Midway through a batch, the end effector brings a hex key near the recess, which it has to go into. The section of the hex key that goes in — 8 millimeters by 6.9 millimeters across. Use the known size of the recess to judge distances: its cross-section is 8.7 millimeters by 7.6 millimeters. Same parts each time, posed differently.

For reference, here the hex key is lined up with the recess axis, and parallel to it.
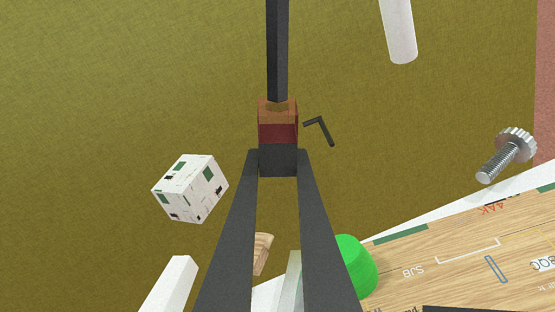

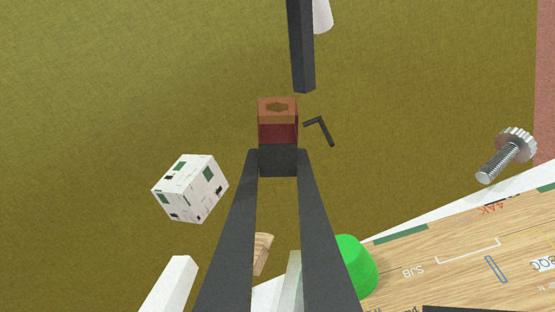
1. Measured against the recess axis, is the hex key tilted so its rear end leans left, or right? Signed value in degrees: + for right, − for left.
-5
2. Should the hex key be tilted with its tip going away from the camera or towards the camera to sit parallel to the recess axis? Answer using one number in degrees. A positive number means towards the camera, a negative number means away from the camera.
5
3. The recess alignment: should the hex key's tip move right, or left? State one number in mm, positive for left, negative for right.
8.7
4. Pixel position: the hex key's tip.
(304, 88)
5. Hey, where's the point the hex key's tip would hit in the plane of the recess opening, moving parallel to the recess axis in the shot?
(303, 118)

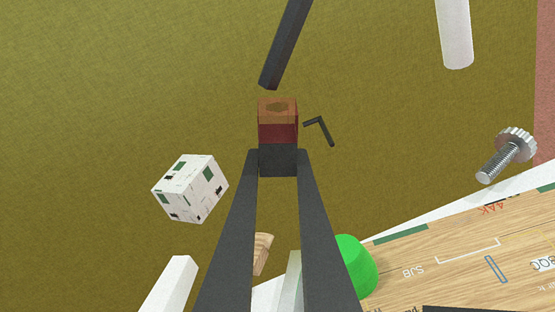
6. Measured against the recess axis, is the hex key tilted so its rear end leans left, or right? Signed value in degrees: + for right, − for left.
21
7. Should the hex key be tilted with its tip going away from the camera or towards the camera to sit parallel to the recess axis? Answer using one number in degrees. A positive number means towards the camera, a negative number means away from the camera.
2
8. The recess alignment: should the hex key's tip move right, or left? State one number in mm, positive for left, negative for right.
-3.6
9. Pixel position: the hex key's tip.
(266, 85)
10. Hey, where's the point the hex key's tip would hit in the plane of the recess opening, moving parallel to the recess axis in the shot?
(267, 100)
